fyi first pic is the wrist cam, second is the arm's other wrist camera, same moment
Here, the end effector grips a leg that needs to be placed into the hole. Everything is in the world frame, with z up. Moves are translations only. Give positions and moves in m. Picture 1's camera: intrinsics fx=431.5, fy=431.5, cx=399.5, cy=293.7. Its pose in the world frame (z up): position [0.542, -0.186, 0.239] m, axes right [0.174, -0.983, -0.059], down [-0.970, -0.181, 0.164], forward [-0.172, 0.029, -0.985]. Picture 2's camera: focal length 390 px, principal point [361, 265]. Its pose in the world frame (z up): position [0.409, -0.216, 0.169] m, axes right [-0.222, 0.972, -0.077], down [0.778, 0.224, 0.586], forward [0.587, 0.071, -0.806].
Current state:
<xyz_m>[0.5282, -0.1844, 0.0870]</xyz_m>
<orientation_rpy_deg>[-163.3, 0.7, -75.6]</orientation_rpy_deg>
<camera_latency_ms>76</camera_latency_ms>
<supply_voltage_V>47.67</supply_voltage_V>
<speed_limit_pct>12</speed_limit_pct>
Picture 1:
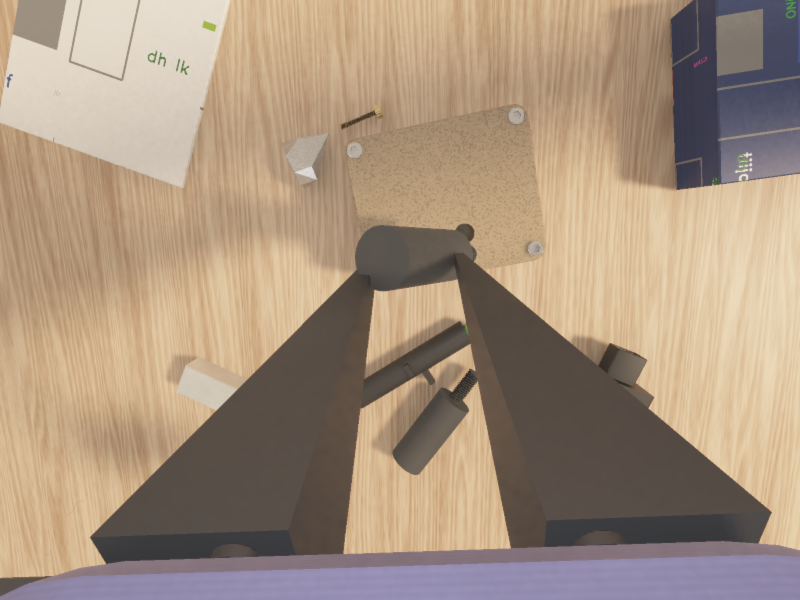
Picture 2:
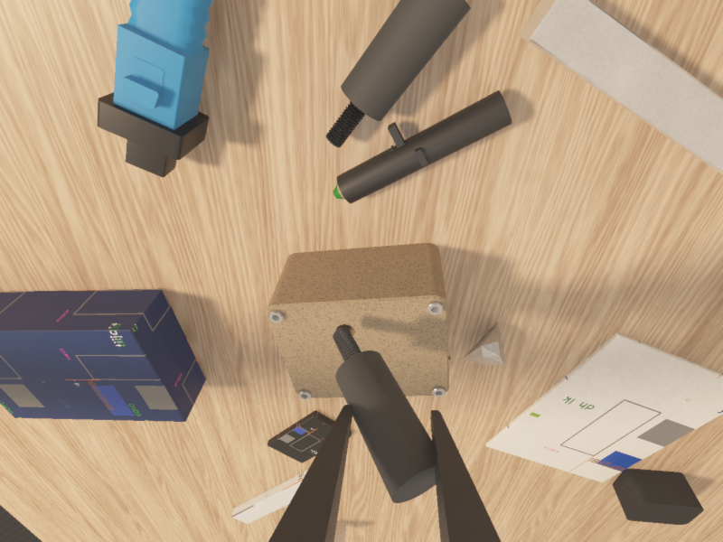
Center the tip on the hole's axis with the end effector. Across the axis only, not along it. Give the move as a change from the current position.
[0.0083, 0.0026, 0.0000]
